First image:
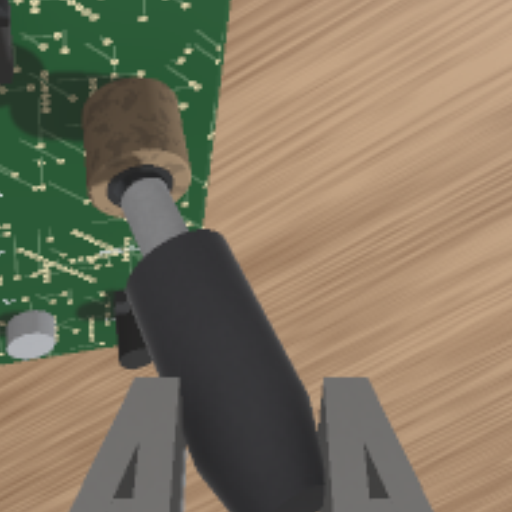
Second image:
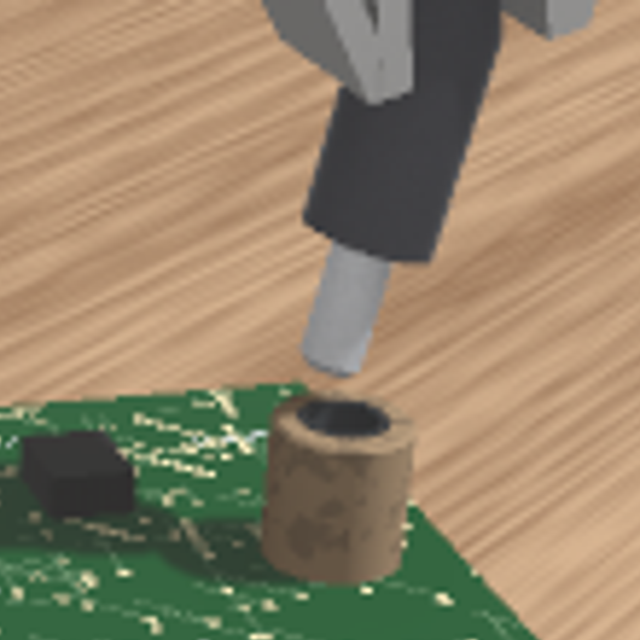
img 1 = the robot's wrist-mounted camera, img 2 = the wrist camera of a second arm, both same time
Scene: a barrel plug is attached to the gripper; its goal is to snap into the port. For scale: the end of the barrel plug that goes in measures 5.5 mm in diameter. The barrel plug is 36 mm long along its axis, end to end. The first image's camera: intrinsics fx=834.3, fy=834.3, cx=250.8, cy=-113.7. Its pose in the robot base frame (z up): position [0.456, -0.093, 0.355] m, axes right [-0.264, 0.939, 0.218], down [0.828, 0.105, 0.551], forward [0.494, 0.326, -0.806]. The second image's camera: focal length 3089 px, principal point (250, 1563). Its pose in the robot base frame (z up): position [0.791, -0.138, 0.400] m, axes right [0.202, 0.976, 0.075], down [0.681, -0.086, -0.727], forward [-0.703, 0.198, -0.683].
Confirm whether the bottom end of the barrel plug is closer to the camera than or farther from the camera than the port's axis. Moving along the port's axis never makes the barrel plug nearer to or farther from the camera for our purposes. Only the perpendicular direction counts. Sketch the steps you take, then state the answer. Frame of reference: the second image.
The second image: leading end at (327, 368), port at (343, 419)
The first image: leading end at (140, 189), port at (140, 187)
Let g be the gap along the axis, d the offset away from the second image's camera, and s the offset to the right in the second image
s ≈ -1.8 mm
In the second image it looks 3.9 mm out along the axis: 0.92 g + 0.39 d = 3.9
In the first image it looks 0.3 mm out along the axis: 0.8 g - 0.51 d + 0.31 s = 0.3
Solving: g = 3.0 mm, d = 3.0 mm
Final answer: farther
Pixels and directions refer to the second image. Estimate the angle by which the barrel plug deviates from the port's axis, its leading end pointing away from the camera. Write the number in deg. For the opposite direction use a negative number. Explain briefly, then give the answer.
If it were straight, the barrel plug would be seen about 68° from end-on
It's seen about 76° from end-on
Its tail end leans 76 - 68 = 8° farther from the camera, so its leading end points closer to the camera
Final answer: -8
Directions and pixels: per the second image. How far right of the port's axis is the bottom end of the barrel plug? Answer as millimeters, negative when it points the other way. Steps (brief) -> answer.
Leading end at (327, 368), port at (343, 419)
Gap along the axis ≈ 3.0 mm
Pushed straight in, it lands at (324, 402)
Its miss has a component of 21.3 px left
Scale that way ≈ 11.59 px/mm
Offset = 21.3 / 11.59 = 1.8 mm
Final answer: -1.8
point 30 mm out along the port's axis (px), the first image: (176, 461)
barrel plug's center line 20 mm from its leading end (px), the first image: (213, 345)
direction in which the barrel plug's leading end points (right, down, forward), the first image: [-0.45, -0.49, 0.74]
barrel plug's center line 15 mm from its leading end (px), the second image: (381, 189)
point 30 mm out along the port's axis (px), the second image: (380, 48)
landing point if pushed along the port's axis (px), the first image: (137, 168)
